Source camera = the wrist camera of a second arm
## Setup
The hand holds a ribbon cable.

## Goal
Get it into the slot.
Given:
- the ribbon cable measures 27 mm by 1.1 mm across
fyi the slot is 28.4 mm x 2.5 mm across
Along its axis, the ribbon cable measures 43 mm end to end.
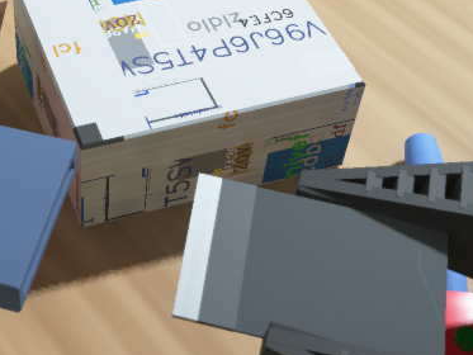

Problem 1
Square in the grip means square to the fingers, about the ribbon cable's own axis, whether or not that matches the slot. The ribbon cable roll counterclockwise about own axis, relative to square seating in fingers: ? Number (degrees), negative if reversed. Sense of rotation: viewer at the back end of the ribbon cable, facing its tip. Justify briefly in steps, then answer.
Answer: Across its tip, its midline runs from [172, 315] to [198, 175]
Square in the fingers, that would run from [173, 310] to [196, 180]
So it's rolled about 8° counterclockwise
So: 8
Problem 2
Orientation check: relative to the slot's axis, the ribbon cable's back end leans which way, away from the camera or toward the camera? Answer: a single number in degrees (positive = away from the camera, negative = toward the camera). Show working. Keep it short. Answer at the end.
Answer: If it were straight, the ribbon cable would be seen about 86° from end-on
It's seen about 93° from end-on
Its back end leans 93 - 86 = 7° away from the camera, so its tip points toward the camera
So: 7
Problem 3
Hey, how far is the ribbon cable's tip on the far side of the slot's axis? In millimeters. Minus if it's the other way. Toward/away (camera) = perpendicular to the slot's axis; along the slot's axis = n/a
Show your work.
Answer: Tip at [185, 242], slot at [50, 224]
Gap along the axis ≈ 23.7 mm
Pushed straight in, it lands at [49, 210]
Its miss has a component of 3.6 px toward the camera
Scale that way ≈ 1.16 px/mm
Offset = 3.6 / 1.16 = 3.1 mm
So: -3.1
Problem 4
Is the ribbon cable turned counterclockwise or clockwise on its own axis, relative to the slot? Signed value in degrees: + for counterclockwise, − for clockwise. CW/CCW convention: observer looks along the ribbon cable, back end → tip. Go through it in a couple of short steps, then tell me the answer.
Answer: Across its tip, its midline runs from [172, 315] to [198, 175]
Matched to the slot, that would run from [173, 310] to [196, 181]
So it's rolled about 8° counterclockwise
So: 8
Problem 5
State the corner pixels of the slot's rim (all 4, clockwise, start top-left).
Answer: [73, 160], [73, 169], [24, 294], [23, 285]
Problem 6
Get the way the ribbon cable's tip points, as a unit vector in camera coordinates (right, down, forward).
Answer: [-0.97, -0.22, 0.11]
